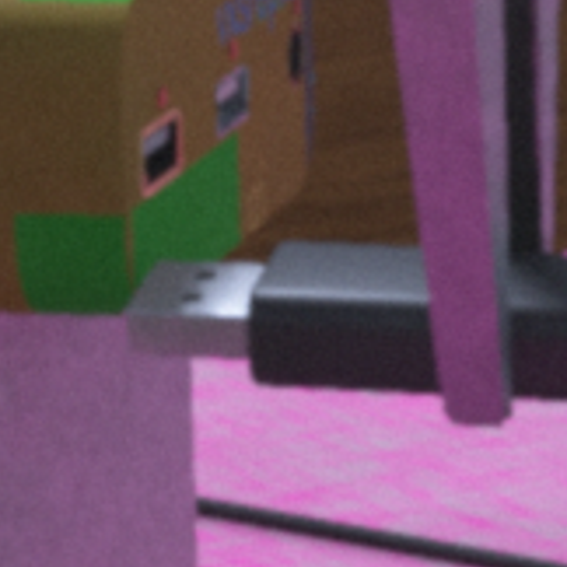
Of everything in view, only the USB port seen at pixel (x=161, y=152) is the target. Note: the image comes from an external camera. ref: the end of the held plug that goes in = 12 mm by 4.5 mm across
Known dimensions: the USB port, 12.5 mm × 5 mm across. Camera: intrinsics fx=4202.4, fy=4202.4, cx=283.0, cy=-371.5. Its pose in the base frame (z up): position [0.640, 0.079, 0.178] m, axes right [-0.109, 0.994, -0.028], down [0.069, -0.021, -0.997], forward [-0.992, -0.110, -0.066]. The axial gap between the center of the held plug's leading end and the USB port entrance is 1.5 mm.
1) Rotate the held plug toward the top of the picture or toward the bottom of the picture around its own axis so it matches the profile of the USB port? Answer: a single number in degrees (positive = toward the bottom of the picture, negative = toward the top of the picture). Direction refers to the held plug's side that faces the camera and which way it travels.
-10
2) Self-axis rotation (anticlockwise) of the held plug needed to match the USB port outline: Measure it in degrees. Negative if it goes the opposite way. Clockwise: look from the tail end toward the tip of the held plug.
-10
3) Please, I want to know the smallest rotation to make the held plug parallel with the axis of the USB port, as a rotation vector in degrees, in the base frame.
[1, 0, 0]
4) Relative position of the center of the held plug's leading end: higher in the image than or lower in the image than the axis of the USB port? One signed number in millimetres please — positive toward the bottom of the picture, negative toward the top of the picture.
14.5
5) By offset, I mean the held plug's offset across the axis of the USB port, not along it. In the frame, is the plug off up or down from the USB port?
down
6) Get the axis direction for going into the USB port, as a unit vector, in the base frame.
[-0.13, -0.99, 0.00]
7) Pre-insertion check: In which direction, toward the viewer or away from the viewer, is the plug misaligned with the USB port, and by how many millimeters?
Toward the viewer, 11.0 mm
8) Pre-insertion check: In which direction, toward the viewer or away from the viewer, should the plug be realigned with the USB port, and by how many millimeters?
Away from the viewer, 11.0 mm
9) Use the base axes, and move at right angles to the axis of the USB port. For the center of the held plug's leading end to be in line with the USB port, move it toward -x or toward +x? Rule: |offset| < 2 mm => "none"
-x
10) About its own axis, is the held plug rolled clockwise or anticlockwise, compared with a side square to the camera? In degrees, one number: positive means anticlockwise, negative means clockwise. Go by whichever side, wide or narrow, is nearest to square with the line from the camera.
24
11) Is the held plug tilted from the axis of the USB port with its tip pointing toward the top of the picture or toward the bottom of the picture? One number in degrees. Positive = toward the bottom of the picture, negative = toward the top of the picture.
-1
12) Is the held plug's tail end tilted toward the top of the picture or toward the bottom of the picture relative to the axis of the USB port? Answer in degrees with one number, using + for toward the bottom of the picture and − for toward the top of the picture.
1
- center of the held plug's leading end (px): (141, 307)
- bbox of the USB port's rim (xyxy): [142, 114, 178, 191]
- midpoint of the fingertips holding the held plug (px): (499, 376)
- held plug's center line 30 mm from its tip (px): (457, 322)
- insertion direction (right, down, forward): [-0.97, 0.01, 0.24]
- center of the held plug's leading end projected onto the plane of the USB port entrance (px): (125, 306)
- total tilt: 1°
